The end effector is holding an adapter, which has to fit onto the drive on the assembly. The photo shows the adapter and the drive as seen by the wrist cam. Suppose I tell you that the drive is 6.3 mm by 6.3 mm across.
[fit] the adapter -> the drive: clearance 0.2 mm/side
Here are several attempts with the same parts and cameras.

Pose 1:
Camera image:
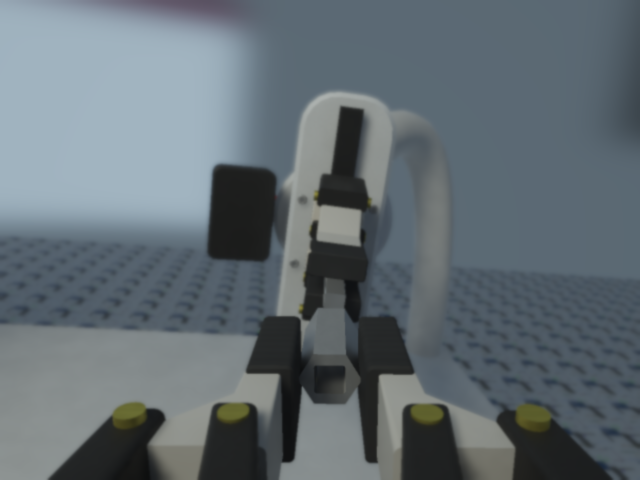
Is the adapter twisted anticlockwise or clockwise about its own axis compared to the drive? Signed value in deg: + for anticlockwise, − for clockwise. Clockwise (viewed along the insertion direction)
8
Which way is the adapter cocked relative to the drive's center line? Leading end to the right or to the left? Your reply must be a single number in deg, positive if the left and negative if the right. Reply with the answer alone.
-1
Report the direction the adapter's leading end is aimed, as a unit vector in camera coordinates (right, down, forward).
[0.04, -0.25, 0.97]
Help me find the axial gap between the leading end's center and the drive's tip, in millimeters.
24.2 mm

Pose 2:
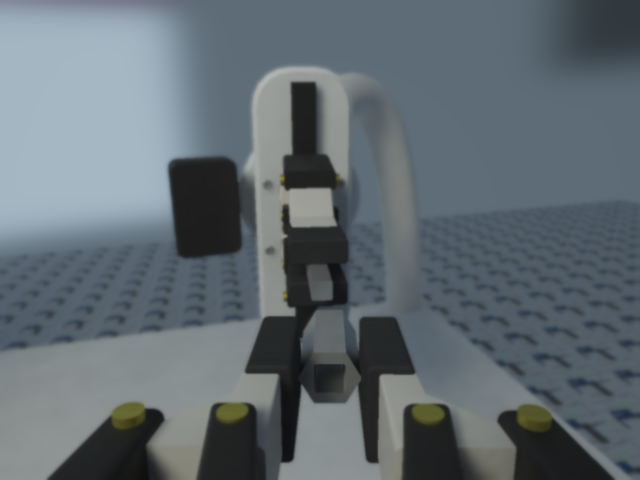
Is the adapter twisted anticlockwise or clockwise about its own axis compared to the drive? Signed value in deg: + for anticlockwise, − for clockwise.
0
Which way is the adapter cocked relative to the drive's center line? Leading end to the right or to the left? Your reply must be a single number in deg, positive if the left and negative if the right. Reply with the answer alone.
-5
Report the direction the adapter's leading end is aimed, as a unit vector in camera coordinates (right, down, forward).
[0.02, -0.22, 0.98]
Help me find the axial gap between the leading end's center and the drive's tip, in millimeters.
21.9 mm

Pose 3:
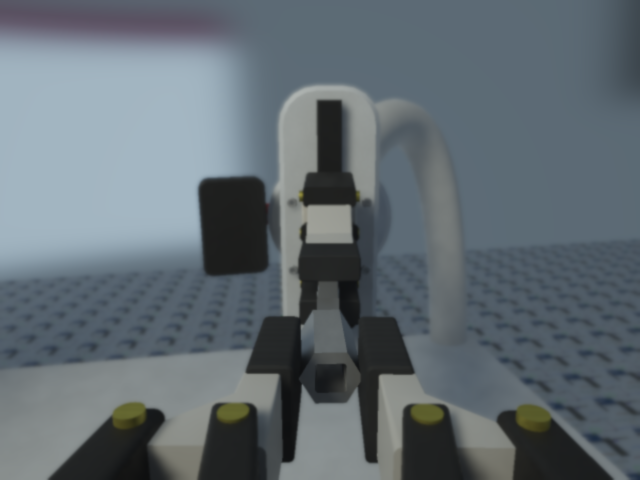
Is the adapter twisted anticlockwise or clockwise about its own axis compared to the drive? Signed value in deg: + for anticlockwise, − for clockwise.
0
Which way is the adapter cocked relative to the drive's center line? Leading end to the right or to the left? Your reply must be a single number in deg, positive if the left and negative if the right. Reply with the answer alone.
3
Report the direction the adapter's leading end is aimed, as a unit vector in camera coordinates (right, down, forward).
[-0.03, -0.22, 0.98]
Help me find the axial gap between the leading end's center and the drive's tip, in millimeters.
13.5 mm

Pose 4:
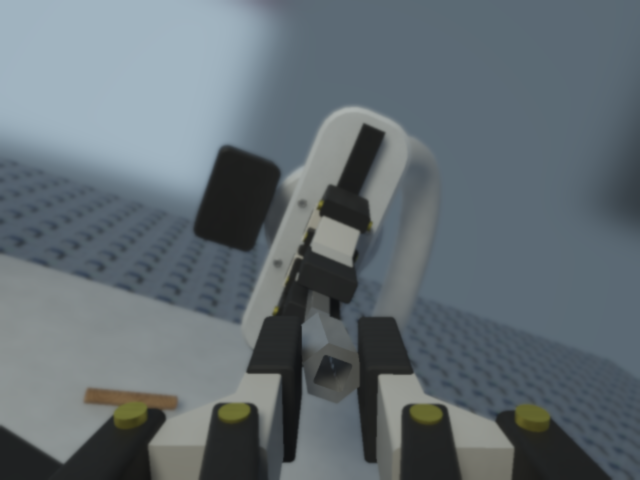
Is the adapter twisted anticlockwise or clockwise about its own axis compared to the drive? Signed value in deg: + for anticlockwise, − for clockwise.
0
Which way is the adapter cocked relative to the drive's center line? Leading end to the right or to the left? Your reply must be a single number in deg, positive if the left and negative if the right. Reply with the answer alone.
6
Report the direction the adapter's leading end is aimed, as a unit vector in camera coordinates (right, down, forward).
[-0.10, -0.11, 0.99]
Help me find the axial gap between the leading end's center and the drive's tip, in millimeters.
22.5 mm

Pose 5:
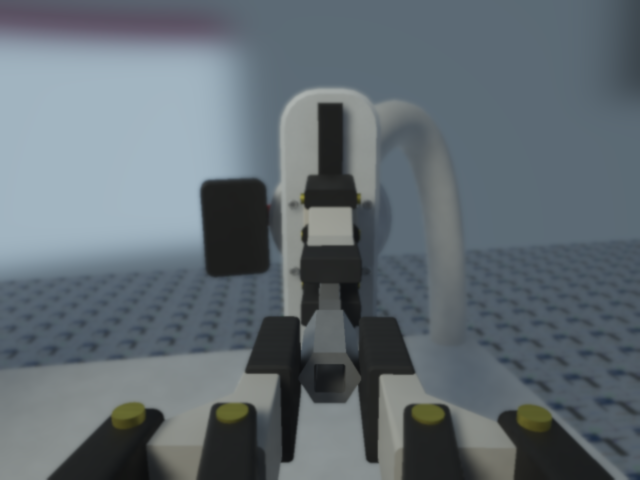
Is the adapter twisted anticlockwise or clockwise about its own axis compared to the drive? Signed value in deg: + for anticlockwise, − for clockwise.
0
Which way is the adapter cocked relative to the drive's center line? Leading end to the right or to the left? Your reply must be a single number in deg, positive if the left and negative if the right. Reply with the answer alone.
0
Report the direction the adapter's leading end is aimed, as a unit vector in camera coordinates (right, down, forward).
[0.02, -0.22, 0.98]
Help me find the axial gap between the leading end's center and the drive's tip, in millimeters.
15.4 mm

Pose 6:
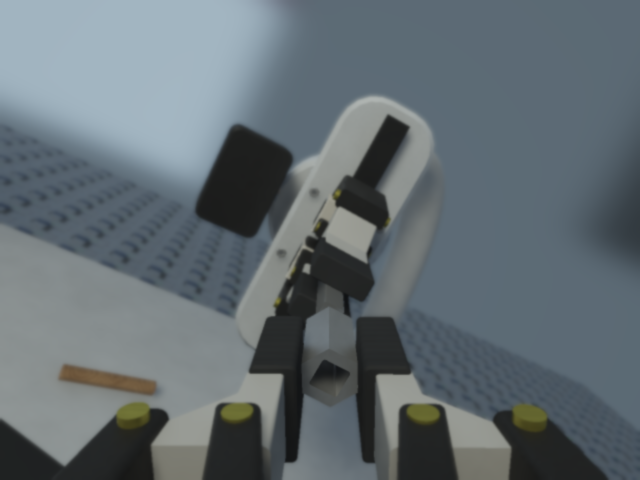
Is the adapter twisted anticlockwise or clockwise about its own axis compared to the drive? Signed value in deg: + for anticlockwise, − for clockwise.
0
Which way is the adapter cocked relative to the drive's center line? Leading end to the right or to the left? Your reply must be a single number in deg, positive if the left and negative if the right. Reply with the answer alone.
0
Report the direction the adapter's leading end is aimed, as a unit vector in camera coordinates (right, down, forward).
[0.02, -0.22, 0.98]
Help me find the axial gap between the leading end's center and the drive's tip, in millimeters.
11.0 mm
